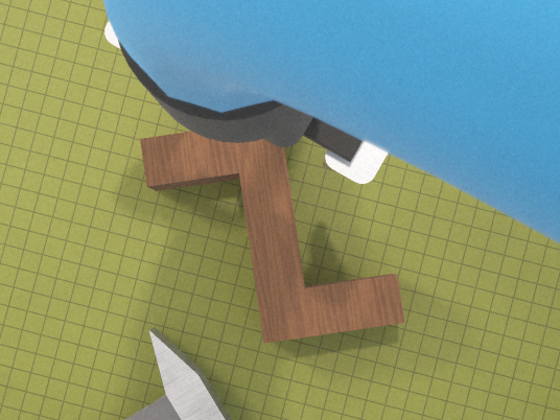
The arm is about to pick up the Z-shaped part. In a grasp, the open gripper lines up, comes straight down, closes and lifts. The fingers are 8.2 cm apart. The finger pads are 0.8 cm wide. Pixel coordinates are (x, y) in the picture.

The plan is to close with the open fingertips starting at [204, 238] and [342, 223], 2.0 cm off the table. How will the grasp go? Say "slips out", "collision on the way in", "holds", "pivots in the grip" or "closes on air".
holds
